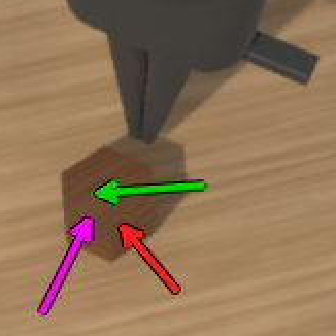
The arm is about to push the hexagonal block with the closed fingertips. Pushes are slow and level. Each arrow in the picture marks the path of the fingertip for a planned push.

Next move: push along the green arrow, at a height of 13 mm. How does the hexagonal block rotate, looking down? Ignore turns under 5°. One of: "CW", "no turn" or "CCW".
CCW

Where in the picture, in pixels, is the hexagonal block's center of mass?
[107, 205]

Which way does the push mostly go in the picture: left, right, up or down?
left

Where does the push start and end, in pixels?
From [202, 185] to [99, 193]
